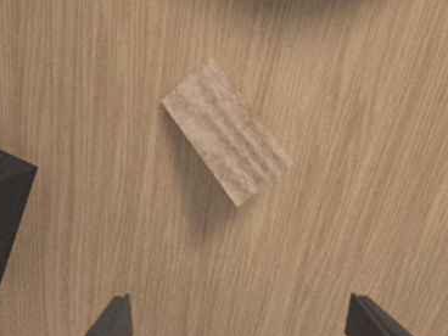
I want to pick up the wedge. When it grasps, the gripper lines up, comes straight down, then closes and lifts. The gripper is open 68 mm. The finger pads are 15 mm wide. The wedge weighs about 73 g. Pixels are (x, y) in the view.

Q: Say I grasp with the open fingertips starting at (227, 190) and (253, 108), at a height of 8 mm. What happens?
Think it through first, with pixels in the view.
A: Way in: a finger hits the wedge at (239, 204).
Answer: A finger hits the wedge on the way in.
